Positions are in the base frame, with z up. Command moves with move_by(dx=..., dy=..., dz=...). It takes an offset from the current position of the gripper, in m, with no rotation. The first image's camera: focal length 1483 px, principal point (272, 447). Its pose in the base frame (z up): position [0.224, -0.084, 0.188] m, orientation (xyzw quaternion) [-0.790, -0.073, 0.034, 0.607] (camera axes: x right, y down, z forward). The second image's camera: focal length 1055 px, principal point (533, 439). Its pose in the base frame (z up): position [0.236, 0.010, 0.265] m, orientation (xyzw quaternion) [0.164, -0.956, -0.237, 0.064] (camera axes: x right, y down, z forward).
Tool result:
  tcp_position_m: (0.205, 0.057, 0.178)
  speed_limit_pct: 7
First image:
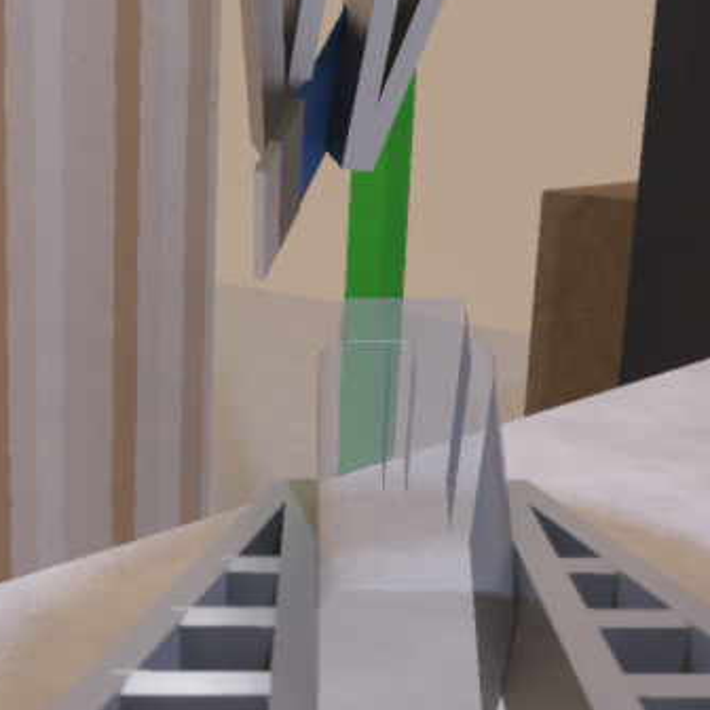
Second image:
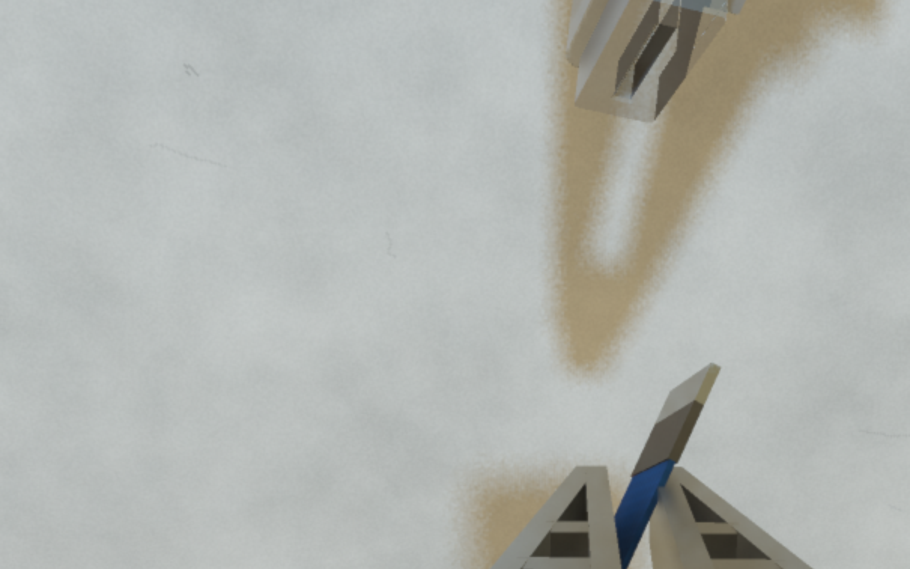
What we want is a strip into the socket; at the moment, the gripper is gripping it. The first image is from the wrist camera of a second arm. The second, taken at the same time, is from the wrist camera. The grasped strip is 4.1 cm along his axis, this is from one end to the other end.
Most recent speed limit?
7%

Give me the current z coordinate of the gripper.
0.178 m
